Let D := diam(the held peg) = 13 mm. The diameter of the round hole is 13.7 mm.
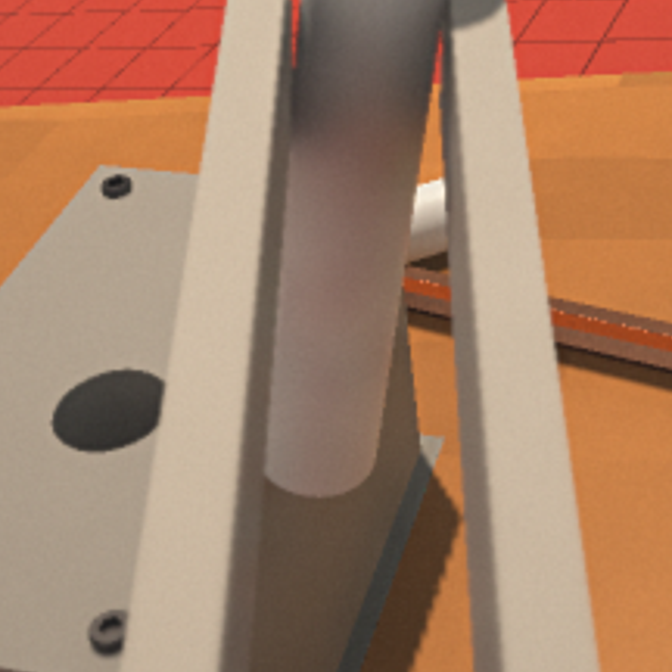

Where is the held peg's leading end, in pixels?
x=316, y=450
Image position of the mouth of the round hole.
x=111, y=409
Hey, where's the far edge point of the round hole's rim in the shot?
x=107, y=371
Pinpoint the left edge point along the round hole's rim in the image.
x=51, y=423
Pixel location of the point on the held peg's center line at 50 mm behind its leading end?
x=365, y=58
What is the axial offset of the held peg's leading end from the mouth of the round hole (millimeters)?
2 mm
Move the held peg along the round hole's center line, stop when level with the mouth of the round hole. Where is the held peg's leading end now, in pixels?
x=318, y=466
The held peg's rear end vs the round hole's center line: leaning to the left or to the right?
Right
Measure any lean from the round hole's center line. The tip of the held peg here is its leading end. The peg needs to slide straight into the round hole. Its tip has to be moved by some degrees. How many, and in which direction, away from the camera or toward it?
5 degrees, toward the camera.
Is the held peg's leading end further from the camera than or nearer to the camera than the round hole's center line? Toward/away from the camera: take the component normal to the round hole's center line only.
Nearer
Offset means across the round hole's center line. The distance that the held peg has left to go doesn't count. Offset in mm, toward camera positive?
17 mm
